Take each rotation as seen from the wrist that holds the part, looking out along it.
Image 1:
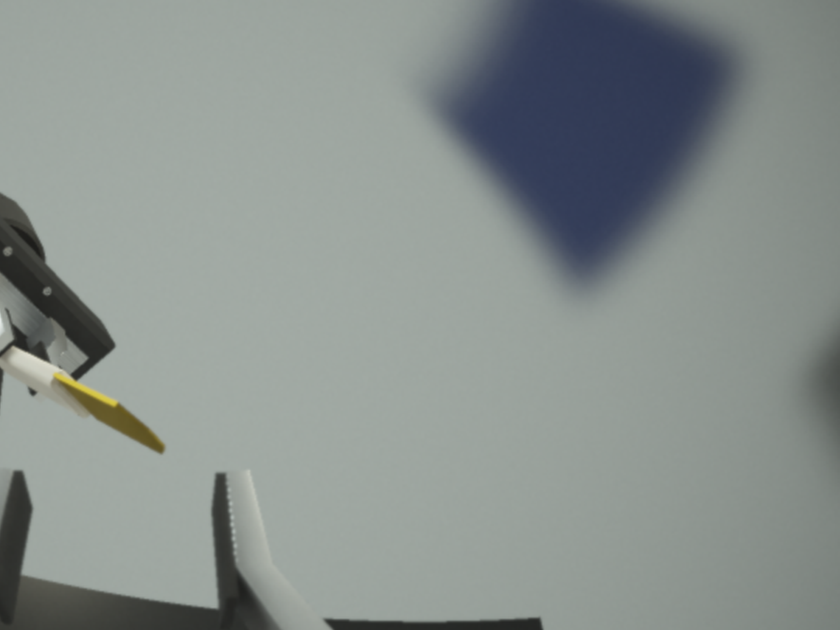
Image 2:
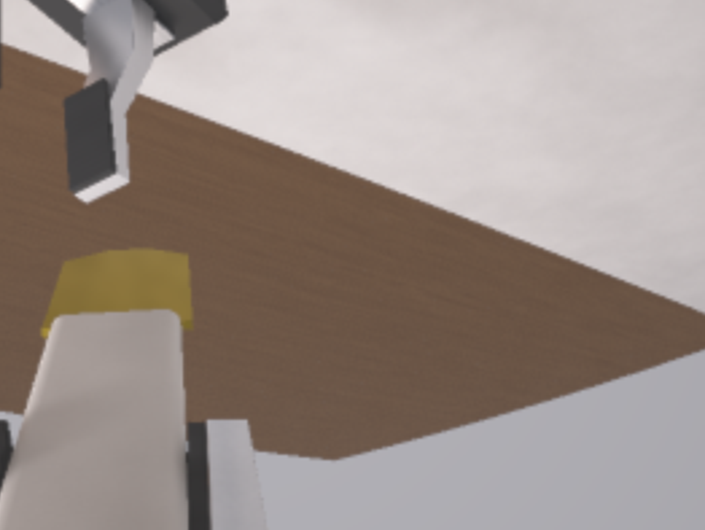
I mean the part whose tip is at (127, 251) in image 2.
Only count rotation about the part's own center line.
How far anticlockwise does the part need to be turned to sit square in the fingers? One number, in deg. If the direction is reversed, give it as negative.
-4

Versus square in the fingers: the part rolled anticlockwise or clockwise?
Anticlockwise
